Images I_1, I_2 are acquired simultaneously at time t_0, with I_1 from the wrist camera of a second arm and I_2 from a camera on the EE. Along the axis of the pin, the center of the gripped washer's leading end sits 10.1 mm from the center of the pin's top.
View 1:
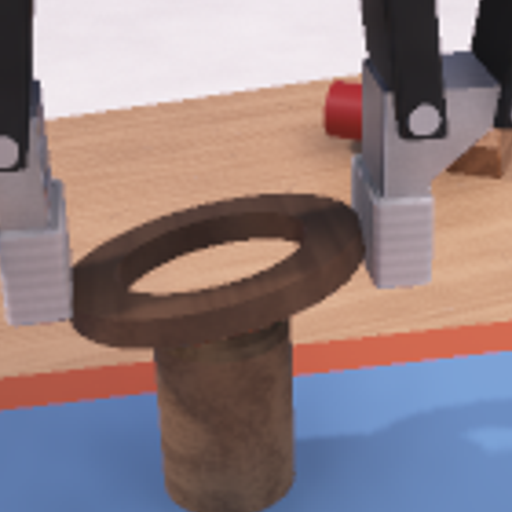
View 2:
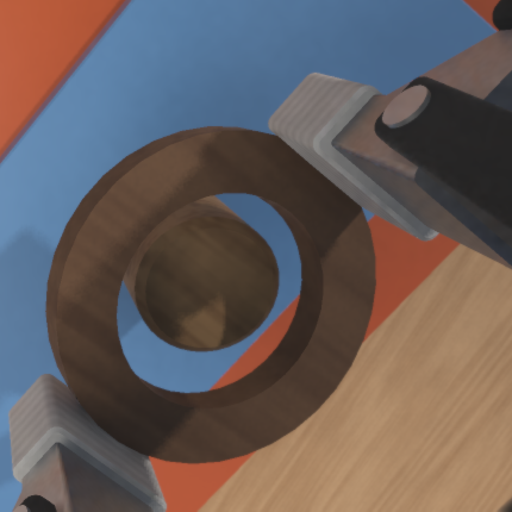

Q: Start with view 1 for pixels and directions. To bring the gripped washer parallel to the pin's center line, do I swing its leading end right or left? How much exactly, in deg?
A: 10 degrees left

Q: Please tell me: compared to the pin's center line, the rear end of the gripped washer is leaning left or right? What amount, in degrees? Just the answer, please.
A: 10 degrees left

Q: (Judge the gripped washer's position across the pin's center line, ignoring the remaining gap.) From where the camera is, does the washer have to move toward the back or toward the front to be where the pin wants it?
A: back

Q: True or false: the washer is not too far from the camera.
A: True

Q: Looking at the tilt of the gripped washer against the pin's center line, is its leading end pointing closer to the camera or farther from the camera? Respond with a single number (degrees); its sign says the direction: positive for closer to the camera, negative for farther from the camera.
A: 7

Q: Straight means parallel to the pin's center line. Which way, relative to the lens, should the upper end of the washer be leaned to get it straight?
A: Toward the lens

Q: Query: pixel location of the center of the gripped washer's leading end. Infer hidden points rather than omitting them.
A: (219, 279)

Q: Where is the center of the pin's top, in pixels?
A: (221, 319)

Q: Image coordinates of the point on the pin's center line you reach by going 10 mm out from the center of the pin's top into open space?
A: (218, 263)

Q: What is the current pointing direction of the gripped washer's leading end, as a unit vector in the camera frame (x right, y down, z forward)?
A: [0.18, 0.92, 0.35]

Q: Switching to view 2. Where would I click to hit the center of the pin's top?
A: (209, 289)

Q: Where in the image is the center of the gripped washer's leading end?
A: (204, 291)

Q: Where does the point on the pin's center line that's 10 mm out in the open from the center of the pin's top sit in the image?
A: (230, 316)

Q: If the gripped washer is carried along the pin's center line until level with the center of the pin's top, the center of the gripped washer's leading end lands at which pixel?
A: (185, 266)

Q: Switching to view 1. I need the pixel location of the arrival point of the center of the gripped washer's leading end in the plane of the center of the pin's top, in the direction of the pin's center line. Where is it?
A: (222, 336)

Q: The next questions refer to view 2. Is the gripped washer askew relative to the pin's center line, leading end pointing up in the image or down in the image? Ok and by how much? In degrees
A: 3 degrees down

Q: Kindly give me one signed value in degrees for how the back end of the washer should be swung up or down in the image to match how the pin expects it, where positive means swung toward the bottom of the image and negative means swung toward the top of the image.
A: +3°
